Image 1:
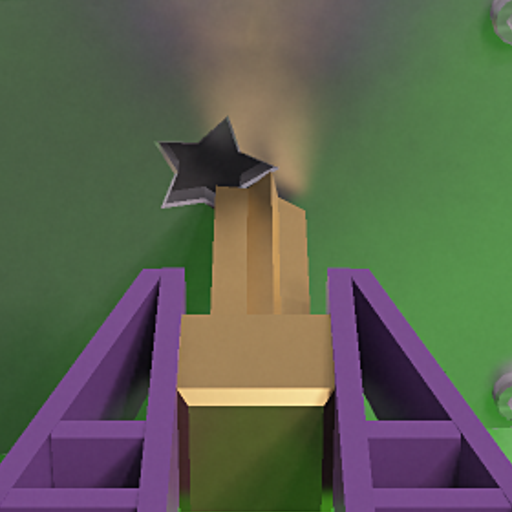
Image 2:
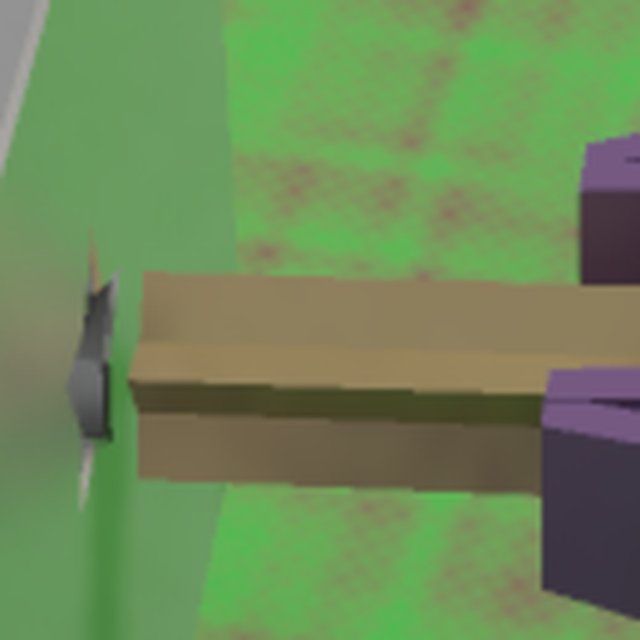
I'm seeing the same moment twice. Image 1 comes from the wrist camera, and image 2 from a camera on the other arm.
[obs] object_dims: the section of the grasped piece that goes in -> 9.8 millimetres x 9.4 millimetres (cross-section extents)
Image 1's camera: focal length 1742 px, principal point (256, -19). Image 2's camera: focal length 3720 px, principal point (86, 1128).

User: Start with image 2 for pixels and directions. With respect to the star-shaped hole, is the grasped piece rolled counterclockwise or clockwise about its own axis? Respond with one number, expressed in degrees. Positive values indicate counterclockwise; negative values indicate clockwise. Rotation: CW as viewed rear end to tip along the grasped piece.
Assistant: -4
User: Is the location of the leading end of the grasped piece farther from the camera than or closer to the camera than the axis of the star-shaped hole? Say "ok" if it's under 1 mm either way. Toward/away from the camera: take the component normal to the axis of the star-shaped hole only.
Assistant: farther
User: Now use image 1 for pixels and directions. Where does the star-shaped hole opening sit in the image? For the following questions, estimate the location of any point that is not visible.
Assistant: (212, 172)
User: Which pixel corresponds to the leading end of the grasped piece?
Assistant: (256, 210)
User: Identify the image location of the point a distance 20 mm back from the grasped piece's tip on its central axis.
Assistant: (256, 324)
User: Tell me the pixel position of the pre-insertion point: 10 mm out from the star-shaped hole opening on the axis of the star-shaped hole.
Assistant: (209, 227)
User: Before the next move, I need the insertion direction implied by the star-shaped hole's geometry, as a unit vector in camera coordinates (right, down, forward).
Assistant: [0.00, -0.45, 0.89]
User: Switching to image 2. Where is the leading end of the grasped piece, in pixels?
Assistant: (146, 374)
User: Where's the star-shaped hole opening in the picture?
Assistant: (94, 370)
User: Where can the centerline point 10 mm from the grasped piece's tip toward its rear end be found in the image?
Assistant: (351, 381)
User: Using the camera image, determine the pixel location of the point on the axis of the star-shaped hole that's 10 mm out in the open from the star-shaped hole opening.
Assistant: (305, 383)
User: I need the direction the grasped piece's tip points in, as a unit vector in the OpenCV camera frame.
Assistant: [-0.98, -0.07, 0.19]
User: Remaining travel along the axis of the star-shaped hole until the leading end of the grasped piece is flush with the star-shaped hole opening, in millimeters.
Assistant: 1.5 mm
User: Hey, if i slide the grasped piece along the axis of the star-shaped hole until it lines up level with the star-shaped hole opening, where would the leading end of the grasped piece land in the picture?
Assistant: (116, 372)
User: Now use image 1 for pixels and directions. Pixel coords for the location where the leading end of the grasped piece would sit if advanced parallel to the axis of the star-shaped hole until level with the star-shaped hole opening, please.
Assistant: (255, 202)
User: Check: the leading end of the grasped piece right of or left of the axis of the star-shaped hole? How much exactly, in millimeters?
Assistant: 4.7 mm right
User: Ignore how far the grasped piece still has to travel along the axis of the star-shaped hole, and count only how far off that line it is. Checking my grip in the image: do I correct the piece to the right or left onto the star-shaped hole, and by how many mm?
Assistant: Left, 4.7 mm
